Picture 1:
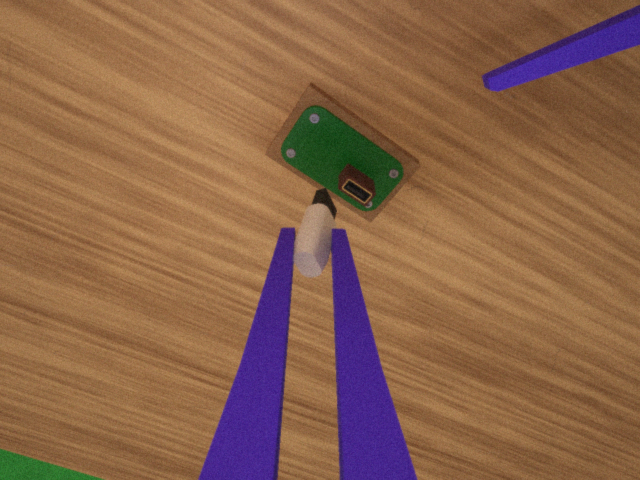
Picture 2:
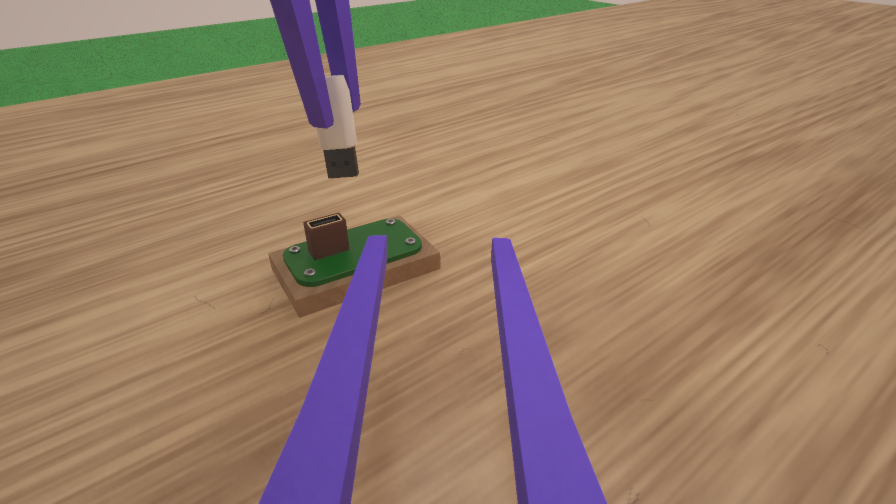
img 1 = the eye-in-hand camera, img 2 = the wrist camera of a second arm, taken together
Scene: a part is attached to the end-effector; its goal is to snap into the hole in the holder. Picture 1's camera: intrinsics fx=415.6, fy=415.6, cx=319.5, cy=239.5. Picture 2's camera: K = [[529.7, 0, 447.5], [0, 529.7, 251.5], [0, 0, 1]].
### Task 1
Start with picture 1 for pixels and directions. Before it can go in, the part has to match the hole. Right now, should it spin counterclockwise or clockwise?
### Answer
counterclockwise
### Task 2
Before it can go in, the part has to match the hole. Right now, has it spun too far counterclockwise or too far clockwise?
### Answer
clockwise
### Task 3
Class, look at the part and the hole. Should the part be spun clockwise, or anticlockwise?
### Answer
anticlockwise
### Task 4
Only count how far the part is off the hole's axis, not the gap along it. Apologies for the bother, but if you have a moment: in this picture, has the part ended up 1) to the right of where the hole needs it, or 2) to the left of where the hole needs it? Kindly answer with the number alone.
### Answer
2
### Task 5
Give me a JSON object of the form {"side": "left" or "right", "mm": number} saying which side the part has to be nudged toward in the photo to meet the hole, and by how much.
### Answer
{"side": "right", "mm": 12.8}
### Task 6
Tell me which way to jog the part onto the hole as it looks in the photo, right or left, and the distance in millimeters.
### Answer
Right, 12.8 millimeters
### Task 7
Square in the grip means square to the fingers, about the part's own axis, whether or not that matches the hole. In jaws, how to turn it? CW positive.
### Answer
+26°
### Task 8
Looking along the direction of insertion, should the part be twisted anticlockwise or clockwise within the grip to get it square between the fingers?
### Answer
clockwise
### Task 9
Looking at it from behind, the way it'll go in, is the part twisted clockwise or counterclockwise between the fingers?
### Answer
counterclockwise
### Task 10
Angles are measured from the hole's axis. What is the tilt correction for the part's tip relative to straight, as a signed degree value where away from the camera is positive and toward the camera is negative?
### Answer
+9°
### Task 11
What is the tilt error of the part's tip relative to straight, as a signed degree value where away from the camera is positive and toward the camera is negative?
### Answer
-9°
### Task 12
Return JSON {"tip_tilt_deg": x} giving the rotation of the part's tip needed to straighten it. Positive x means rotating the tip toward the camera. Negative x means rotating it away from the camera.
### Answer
{"tip_tilt_deg": -9}
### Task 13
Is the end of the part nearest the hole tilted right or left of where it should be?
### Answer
right
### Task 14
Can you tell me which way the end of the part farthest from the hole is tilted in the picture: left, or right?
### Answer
Left
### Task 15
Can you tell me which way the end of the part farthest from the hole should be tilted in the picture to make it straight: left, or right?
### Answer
Right
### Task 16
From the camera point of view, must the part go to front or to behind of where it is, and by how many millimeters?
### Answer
To behind, 2.8 mm
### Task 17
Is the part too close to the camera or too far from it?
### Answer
Too close
